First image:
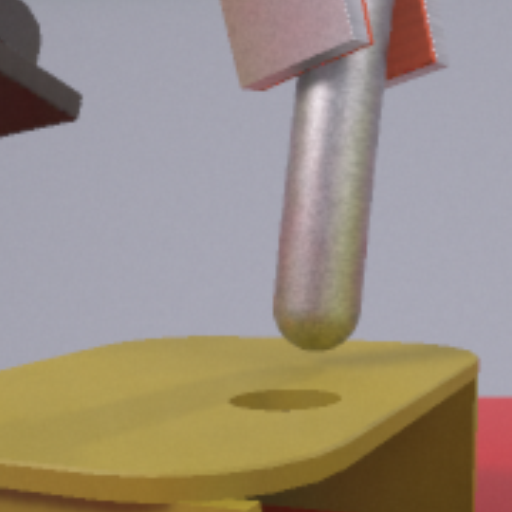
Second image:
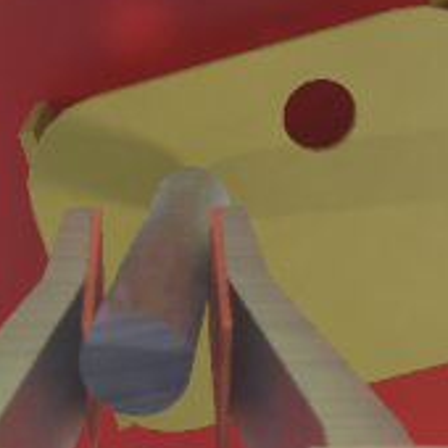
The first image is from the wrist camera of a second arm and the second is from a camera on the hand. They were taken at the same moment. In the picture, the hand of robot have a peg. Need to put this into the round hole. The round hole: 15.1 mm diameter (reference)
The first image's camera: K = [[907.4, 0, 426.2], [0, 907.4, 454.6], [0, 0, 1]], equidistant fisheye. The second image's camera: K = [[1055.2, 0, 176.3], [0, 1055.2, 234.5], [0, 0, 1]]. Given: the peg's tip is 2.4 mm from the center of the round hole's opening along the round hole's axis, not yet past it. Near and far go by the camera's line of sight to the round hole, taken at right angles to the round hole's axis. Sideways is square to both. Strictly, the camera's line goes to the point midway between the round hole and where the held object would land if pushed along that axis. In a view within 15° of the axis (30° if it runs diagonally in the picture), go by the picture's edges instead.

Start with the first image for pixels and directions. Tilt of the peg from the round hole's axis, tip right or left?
Left
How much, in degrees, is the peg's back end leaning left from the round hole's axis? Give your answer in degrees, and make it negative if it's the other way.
-6
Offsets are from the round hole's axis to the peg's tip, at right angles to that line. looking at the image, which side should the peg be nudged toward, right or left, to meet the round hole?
left
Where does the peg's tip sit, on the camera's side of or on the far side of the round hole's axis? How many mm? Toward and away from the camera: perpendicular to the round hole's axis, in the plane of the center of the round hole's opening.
29.3 mm to the far side
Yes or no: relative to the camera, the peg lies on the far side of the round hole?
Yes
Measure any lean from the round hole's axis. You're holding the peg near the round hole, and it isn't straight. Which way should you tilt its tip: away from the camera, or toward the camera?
away
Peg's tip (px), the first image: [313, 350]
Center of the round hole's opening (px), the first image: [285, 399]
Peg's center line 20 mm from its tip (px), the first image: [324, 230]
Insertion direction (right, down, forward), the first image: [-0.01, 0.97, 0.25]
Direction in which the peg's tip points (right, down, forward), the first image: [-0.10, 0.98, 0.15]
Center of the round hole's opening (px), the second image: [320, 116]
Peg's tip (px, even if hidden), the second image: [195, 193]
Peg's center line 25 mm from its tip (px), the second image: [182, 229]
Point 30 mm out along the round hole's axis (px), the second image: [345, 152]
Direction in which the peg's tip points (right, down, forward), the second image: [0.11, -0.29, 0.95]
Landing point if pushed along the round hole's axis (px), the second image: [195, 190]
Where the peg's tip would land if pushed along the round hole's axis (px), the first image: [313, 365]
